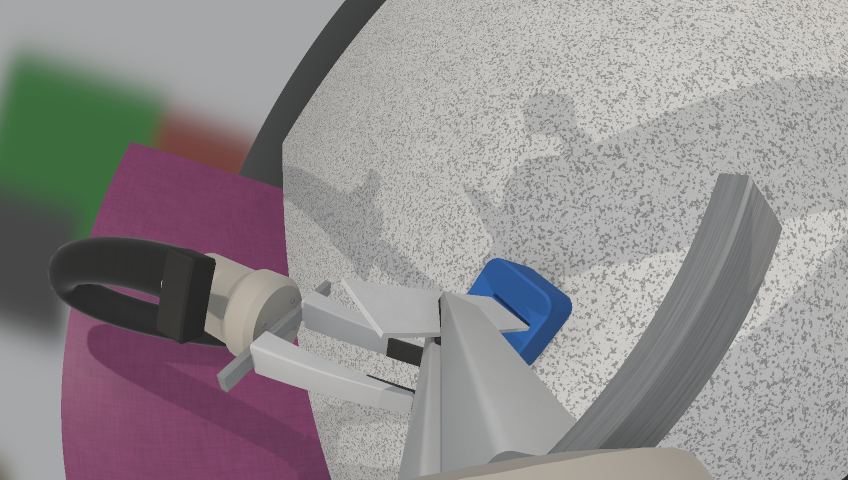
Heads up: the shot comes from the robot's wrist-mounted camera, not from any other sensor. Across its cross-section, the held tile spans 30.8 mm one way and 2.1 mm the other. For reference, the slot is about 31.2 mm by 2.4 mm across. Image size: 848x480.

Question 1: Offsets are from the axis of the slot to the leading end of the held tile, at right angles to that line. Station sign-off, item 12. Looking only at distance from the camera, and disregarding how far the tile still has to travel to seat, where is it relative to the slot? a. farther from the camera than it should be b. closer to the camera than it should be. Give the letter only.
b

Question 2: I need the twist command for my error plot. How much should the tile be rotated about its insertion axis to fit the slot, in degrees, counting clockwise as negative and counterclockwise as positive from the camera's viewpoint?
-3.8°

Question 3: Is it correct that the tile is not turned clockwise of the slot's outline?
Yes

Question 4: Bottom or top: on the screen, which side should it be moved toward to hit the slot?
top

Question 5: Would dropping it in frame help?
No

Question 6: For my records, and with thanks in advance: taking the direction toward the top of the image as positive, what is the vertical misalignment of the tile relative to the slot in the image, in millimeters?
-2.1 mm
